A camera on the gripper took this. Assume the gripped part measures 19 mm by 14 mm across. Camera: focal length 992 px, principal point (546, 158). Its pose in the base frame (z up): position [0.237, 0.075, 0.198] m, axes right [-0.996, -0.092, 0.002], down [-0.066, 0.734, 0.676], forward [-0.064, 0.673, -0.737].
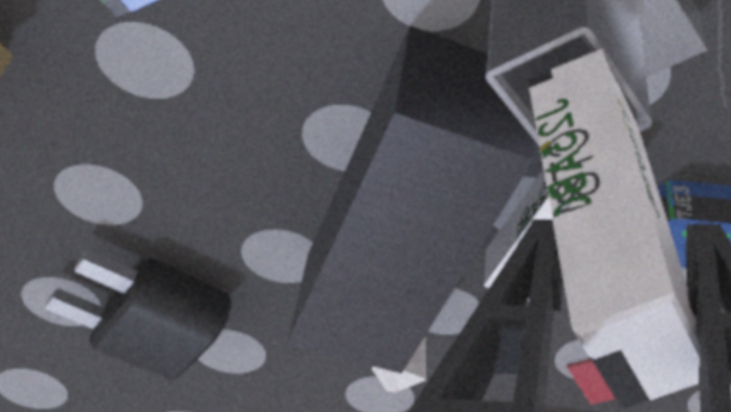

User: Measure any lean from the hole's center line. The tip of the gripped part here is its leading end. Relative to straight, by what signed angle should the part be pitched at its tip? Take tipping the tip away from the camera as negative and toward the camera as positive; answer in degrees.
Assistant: +3°
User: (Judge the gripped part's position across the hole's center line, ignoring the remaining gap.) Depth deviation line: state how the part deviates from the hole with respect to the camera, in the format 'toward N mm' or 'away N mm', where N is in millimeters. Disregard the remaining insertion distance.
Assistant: toward 1 mm
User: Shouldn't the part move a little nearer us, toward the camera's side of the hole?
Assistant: No
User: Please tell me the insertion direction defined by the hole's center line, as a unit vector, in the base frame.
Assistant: [0.00, 0.00, -1.00]
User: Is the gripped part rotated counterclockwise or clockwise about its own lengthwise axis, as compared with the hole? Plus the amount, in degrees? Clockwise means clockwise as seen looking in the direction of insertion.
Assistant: clockwise, 8°
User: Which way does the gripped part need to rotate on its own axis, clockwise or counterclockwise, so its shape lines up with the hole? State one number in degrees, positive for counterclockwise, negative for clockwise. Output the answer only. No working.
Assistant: 8
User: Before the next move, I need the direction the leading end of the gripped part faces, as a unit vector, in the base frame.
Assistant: [0.11, 0.07, -0.99]
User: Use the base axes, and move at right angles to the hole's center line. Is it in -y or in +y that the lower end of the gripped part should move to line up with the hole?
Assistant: +y
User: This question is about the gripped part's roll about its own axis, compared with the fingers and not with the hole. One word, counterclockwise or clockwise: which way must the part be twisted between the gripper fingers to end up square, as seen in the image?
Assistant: clockwise
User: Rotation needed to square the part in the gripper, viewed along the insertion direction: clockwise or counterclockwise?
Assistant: Clockwise
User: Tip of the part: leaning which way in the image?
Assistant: Left
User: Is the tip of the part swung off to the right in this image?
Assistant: No.
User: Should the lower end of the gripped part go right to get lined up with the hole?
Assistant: no
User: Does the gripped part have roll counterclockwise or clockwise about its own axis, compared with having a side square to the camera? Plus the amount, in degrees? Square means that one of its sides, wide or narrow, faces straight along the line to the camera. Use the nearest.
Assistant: counterclockwise, 10°
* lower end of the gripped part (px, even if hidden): (583, 101)
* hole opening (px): (570, 100)
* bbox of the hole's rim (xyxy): [500, 39, 638, 155]
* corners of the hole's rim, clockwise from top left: (500, 78), (581, 39), (638, 121), (560, 155)
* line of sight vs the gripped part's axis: 37°
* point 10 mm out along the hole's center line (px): (571, 136)
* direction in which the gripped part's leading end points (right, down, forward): [-0.11, -0.62, 0.77]
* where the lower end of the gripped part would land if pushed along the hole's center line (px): (583, 95)
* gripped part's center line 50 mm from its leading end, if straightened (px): (594, 324)
